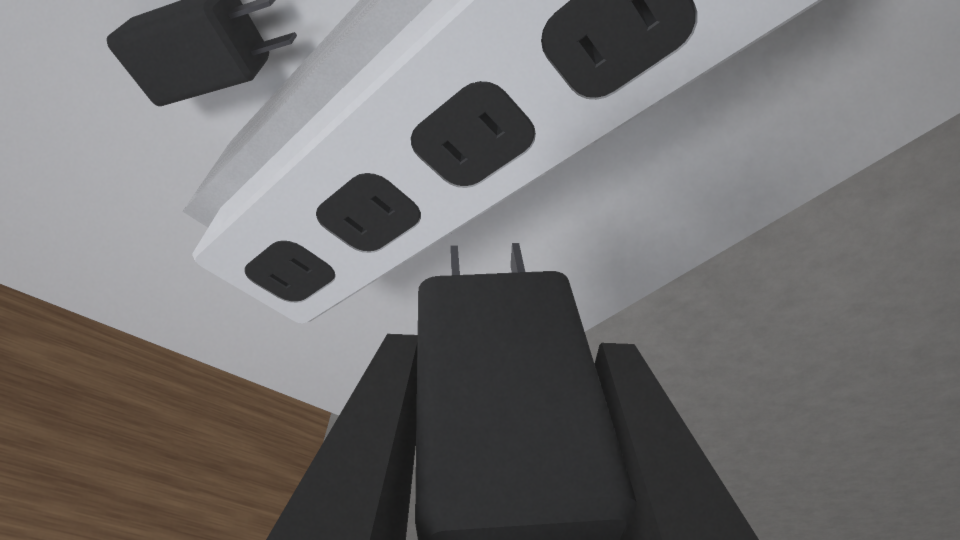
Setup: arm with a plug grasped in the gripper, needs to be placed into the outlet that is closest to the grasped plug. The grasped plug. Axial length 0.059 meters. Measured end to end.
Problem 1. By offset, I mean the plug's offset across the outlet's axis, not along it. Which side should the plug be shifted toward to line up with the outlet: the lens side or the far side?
the lens side

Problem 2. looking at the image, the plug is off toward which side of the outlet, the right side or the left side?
the right side

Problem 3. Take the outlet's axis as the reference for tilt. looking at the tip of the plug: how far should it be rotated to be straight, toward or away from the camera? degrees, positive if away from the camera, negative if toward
-6°

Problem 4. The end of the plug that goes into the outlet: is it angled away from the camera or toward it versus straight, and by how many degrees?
Away from the camera, 6°

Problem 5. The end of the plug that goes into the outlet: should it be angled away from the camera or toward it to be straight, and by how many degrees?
Toward the camera, 6°

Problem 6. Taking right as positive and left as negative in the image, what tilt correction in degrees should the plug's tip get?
7°

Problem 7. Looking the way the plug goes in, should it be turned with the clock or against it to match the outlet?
Against it

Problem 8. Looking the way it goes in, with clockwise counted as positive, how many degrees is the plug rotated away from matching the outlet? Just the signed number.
+42

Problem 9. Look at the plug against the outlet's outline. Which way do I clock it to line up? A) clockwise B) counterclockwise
B
